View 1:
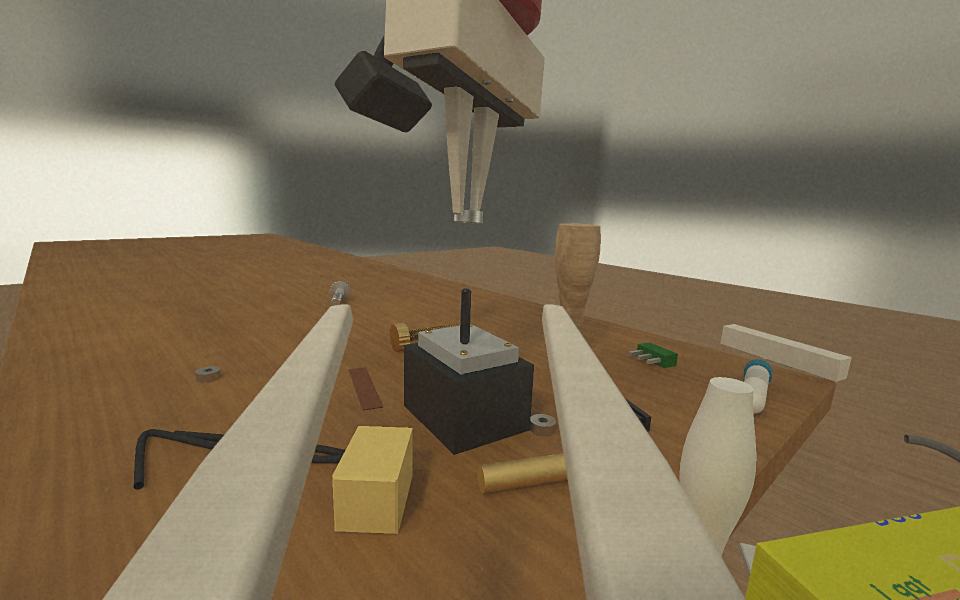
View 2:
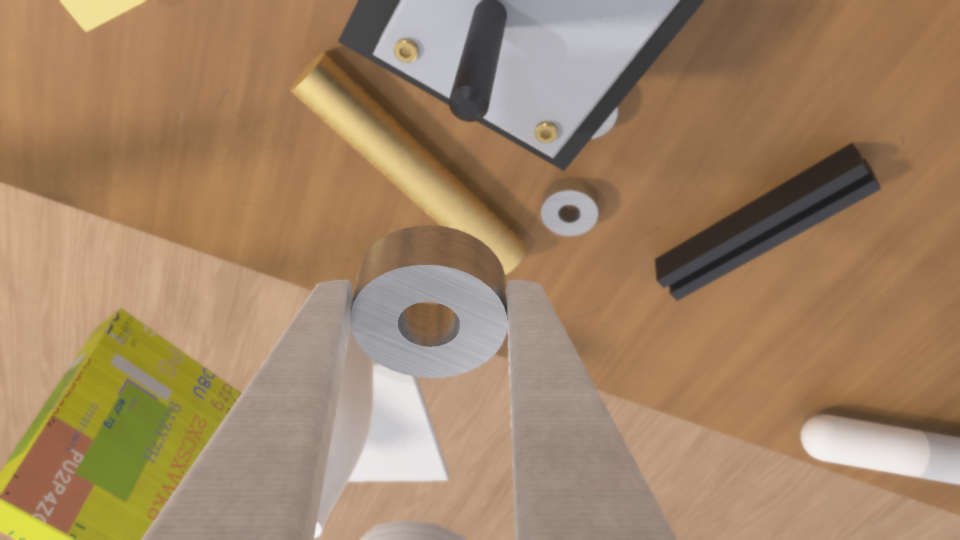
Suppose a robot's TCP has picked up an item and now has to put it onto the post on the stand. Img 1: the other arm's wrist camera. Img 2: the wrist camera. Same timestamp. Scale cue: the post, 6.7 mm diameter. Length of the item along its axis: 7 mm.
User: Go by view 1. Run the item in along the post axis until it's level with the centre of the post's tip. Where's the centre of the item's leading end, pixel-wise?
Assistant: (466,288)
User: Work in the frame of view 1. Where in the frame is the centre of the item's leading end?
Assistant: (468,222)
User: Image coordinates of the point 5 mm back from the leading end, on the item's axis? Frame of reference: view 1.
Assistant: (468,214)
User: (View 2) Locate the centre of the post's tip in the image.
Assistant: (467,109)
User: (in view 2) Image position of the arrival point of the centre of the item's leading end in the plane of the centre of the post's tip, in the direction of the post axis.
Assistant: (473,106)
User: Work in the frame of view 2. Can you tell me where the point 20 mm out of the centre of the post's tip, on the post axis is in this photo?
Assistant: (450,178)
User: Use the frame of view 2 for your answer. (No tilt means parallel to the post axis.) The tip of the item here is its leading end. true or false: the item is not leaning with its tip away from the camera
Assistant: false
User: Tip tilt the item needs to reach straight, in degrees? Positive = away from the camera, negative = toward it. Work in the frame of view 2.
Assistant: -2°
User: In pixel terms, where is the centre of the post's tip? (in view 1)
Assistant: (466,288)
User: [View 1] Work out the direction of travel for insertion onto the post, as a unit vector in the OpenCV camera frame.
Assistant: [-0.03, 0.97, 0.23]
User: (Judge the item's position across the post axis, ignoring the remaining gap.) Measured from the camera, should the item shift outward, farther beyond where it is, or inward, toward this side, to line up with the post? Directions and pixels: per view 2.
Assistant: Outward
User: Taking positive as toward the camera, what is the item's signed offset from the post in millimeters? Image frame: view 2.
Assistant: +1 mm
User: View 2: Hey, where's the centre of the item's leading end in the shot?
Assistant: (431,282)
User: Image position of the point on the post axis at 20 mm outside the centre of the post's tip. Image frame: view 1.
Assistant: (467,258)
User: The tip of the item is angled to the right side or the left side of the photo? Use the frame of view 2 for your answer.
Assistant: It is angled to the left side.
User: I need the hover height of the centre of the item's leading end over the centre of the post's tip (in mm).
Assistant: 43
